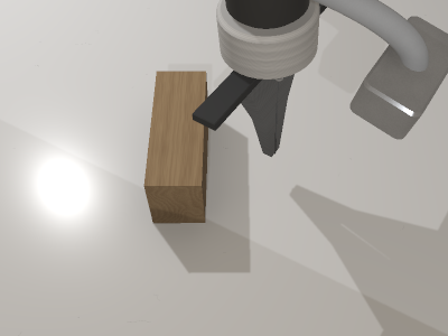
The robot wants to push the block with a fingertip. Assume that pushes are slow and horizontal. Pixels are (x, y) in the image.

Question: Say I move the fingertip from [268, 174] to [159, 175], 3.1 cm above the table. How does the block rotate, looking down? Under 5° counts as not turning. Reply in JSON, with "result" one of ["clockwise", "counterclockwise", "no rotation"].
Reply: {"result": "clockwise"}
